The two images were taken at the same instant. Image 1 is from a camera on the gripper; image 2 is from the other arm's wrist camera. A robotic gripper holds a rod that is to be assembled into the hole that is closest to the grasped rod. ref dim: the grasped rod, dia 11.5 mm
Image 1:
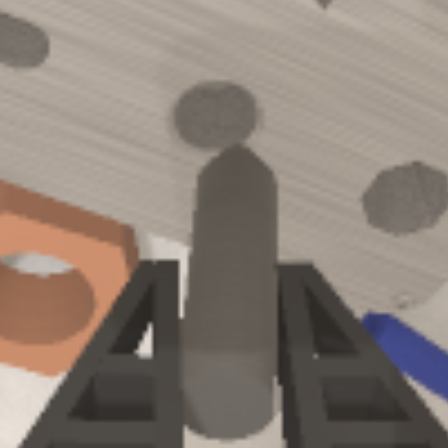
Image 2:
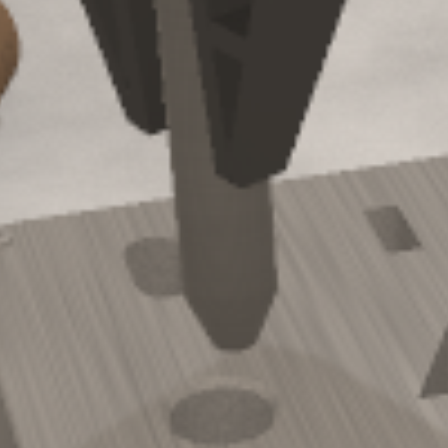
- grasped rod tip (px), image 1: [237, 159]
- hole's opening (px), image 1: [216, 121]
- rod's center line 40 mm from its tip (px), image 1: [228, 350]
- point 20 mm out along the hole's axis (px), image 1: [223, 202]
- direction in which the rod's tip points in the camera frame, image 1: [0.12, -0.62, 0.77]
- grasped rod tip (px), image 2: [234, 341]
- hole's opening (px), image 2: [221, 409]
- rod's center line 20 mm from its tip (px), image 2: [222, 190]
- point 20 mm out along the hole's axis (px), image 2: [211, 273]
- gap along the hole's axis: 11 mm
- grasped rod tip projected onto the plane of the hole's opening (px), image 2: [239, 415]
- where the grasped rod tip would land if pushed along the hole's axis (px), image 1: [233, 116]
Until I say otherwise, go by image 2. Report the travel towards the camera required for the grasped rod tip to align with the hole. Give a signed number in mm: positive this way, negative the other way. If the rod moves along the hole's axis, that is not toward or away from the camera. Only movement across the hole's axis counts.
-2
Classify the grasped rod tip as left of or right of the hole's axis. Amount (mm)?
right, 2 mm
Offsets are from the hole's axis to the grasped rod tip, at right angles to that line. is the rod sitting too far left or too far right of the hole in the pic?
too far right
